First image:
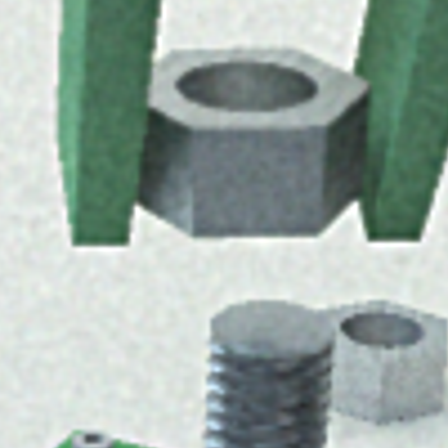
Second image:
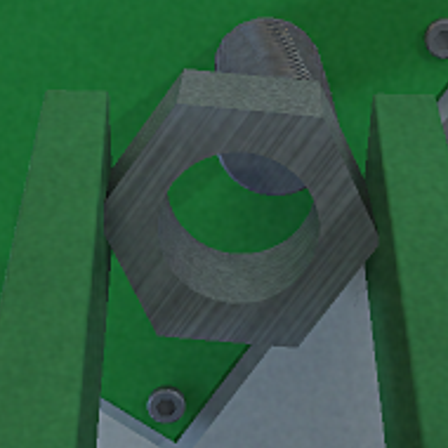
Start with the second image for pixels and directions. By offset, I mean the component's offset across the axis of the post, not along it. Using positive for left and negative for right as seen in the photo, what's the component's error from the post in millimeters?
+5 mm
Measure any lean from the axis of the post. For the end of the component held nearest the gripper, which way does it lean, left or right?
left
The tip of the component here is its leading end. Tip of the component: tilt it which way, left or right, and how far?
2° to the left
